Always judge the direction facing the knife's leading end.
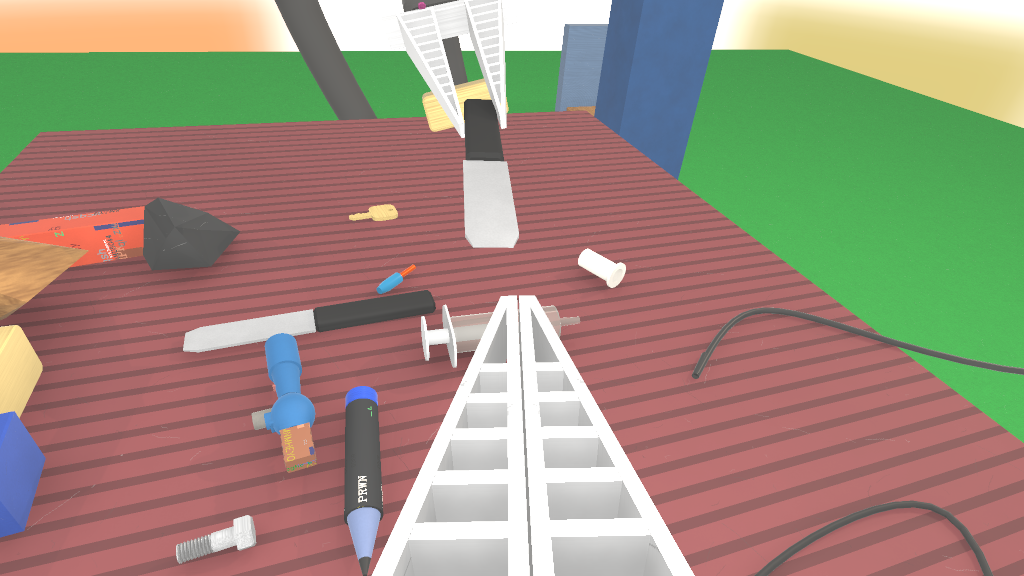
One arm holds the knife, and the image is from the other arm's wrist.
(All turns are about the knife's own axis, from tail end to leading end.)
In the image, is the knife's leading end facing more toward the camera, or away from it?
Toward

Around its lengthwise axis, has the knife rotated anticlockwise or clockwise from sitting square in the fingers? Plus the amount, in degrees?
13 deg clockwise

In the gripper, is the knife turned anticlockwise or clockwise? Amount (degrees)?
13 deg clockwise
